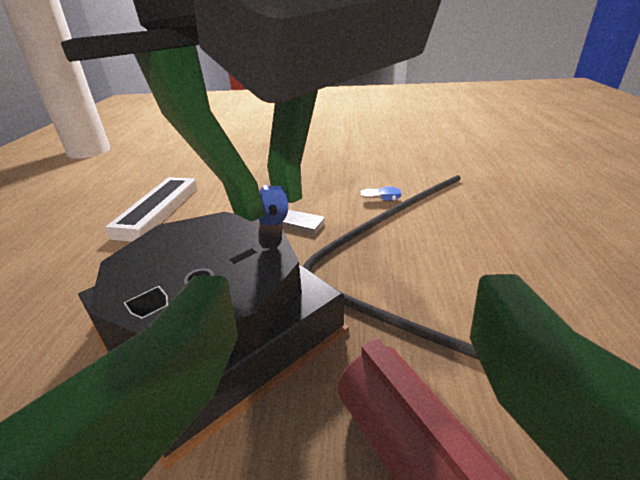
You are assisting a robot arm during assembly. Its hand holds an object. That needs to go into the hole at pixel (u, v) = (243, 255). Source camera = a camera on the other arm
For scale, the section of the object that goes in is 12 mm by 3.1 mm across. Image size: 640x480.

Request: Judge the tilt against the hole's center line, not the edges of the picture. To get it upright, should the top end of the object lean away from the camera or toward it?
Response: away
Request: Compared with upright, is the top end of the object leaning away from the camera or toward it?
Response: toward
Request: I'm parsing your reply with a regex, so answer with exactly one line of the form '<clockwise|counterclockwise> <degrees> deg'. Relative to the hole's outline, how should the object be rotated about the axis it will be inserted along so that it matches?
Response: counterclockwise 30 deg
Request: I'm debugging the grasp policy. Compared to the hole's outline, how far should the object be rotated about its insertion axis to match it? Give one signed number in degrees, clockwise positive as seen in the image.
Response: -30°
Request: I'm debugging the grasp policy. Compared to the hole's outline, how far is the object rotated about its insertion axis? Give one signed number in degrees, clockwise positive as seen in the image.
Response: 30°
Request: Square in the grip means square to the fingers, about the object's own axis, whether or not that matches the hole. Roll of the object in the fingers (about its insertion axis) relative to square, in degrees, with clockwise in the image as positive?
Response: 32°
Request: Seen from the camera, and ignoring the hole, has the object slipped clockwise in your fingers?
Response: Yes
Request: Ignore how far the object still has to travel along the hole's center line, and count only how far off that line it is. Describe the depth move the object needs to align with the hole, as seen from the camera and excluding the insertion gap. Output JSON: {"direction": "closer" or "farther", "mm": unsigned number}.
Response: {"direction": "closer", "mm": 3}
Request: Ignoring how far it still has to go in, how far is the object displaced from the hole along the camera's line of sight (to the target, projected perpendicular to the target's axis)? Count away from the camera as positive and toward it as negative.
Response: +3 mm
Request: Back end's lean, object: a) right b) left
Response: a
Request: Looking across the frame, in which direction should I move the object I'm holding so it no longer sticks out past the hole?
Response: To the left.
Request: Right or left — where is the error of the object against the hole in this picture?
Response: Right
